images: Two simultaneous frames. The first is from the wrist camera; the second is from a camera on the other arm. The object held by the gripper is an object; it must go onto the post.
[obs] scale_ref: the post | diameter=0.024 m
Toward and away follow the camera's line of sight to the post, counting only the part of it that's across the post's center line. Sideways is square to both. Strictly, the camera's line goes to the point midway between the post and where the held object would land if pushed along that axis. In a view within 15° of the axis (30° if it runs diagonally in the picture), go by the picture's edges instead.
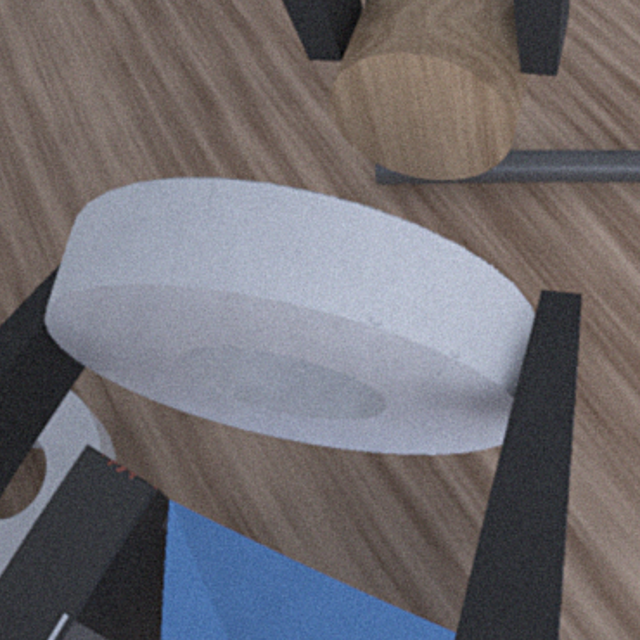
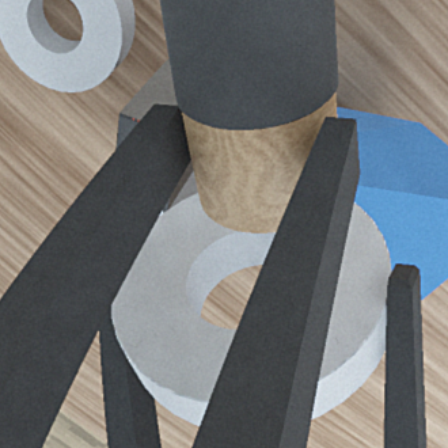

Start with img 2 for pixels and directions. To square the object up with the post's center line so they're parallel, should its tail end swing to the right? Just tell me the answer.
No

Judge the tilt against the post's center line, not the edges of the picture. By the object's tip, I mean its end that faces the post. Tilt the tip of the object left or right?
Right

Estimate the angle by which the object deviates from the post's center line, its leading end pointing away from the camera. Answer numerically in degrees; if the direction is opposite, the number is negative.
-7

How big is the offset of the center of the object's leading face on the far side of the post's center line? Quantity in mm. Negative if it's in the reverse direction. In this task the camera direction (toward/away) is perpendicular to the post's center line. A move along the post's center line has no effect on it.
7.0

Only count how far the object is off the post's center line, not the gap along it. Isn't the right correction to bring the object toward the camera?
Yes
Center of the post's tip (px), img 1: (420, 120)
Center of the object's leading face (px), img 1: (301, 296)
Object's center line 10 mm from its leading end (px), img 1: (283, 377)
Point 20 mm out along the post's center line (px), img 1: (380, 250)
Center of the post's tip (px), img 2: (270, 187)
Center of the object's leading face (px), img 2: (247, 277)
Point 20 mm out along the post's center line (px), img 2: (283, 275)
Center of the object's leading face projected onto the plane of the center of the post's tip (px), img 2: (226, 170)
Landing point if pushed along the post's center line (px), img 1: (356, 134)

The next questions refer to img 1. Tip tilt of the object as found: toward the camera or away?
As found, the tip is tilted 7° toward the camera.
